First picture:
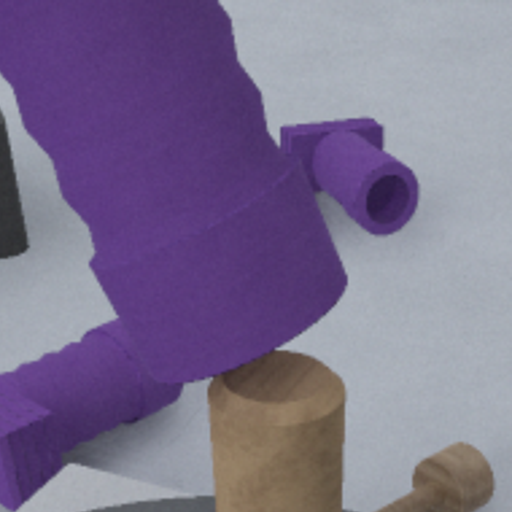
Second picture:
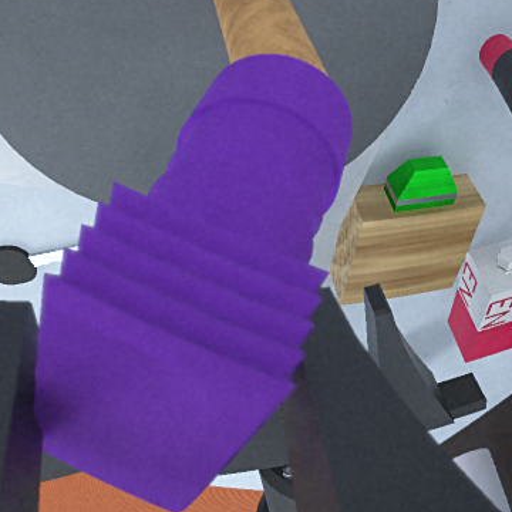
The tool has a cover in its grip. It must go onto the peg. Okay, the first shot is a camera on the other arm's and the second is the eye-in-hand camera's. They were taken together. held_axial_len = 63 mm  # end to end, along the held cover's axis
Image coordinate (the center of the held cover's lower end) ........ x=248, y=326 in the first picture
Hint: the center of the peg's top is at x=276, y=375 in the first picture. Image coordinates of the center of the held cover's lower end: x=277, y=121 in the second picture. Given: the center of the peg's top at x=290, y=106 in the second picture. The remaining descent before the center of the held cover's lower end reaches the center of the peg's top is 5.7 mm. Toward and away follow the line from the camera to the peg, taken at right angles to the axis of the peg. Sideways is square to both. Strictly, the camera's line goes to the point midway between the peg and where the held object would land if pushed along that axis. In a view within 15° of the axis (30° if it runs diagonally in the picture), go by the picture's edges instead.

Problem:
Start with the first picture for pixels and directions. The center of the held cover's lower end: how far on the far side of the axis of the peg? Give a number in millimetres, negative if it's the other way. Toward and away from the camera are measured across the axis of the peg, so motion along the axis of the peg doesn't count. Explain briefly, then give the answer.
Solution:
The first picture: leading end at x=248, y=326, peg at x=276, y=375
The second picture: leading end at x=277, y=121, peg at x=290, y=106
Let g be the gap along the axis, d the offset away from the first picture's camera, and s the offset to the right in the first picture
s ≈ -3.4 mm
In the first picture it looks 5.9 mm out along the axis: 0.88 g + 0.47 d + 0.01 s = 5.9
In the second picture it looks 1.5 mm out along the axis: 0.61 g - 0.79 d + 0.12 s = 1.5
Solving: g = 5.7 mm, d = 2.0 mm
Answer: +2.0

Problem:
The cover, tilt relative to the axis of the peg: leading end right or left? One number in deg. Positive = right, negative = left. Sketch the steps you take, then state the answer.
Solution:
Leading end at x=248, y=326
30 mm back along its center line: x=124, y=68
If it were straight, that would be at x=237, y=47
The difference has a component of 116.8 px left
At about 9.64 px/mm, that's 116.8 / 9.64 = 12.1 mm
Its back end leans asin(12.1 / 30) = 24° that way, so its leading end points right
Answer: +24

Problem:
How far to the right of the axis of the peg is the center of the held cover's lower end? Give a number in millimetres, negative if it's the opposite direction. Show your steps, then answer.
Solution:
Leading end at x=248, y=326, peg at x=276, y=375
Gap along the axis ≈ 5.7 mm
Pushed straight on, it lands at x=249, y=368
Its miss has a component of 26.6 px left
Scale that way ≈ 7.91 px/mm
Offset = 26.6 / 7.91 = 3.4 mm
Answer: -3.4

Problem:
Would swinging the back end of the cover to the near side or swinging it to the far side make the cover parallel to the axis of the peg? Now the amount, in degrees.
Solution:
near side, 7°
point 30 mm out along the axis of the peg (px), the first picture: x=271, y=113
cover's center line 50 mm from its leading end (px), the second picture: x=170, y=345
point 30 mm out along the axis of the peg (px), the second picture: x=331, y=220
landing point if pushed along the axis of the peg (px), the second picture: x=271, y=102
